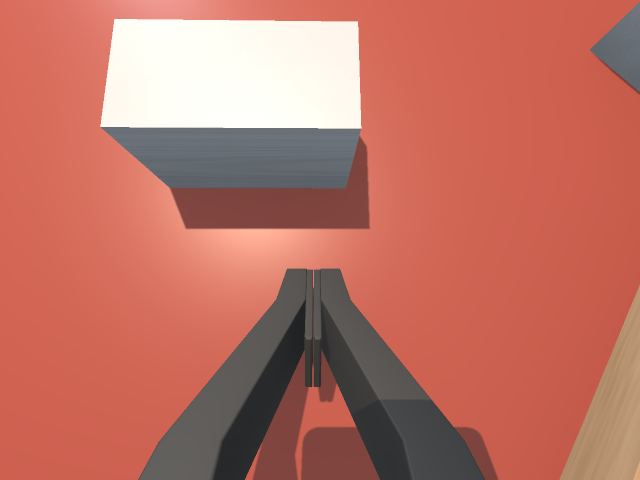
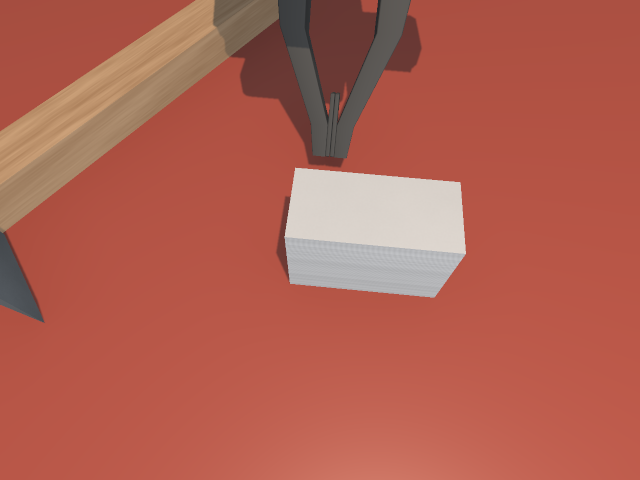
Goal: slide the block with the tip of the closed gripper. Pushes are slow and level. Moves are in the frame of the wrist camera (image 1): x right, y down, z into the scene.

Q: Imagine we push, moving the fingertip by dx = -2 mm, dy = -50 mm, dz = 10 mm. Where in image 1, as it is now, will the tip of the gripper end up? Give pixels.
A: (309, 148)

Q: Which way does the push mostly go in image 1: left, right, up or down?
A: up

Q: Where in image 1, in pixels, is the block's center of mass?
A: (249, 117)

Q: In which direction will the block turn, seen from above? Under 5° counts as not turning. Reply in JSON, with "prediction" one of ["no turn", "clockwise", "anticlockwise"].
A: {"prediction": "anticlockwise"}

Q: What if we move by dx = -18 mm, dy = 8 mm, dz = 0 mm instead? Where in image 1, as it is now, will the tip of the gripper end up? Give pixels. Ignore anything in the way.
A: (259, 316)

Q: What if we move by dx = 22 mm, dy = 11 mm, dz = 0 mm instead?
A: (379, 324)
